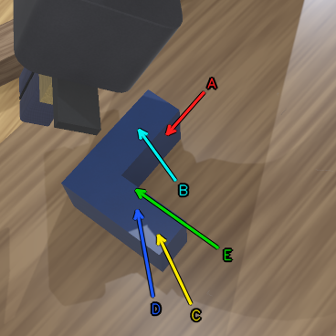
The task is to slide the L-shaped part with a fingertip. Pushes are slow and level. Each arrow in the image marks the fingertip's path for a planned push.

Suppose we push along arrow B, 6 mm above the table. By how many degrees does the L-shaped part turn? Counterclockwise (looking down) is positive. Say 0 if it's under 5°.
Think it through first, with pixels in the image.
The push goes from [175, 179] to [139, 130].
In the image, it goes mostly up.
The center of mass is at [131, 183]. Projected to the push's height, it's at [133, 190].
The push's line passes right of the center of mass.
Pushing up, right of the center of mass, turns it counterclockwise.
Answer: 33
